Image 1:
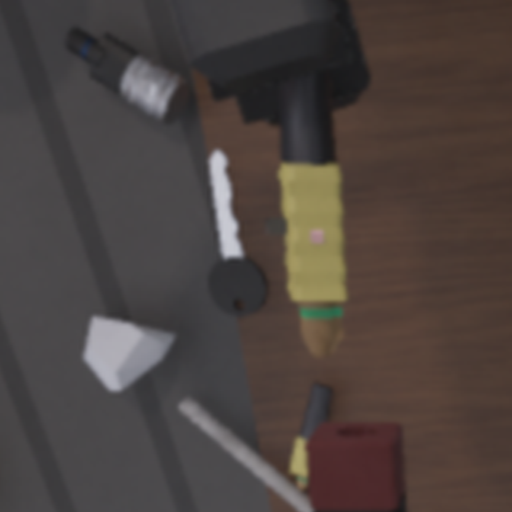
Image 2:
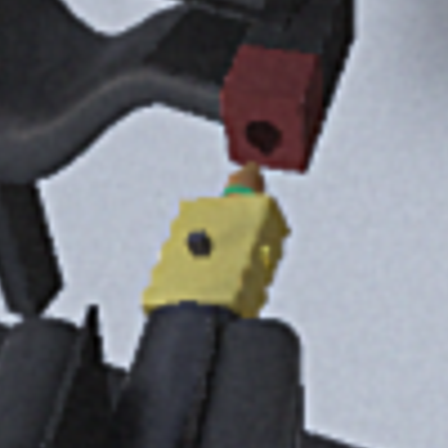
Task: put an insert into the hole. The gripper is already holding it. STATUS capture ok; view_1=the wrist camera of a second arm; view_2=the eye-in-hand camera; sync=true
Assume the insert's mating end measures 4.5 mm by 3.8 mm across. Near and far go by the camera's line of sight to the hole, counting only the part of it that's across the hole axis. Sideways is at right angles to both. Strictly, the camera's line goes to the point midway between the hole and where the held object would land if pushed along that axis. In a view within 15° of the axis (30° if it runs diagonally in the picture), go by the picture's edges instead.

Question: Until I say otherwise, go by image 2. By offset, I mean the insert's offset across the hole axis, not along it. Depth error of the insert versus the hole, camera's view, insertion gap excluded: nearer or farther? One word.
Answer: nearer
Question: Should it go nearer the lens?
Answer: No
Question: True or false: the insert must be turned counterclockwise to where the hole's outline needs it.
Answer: False
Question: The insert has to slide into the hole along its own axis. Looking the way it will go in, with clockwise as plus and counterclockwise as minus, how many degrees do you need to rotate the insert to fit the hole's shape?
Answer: +16°
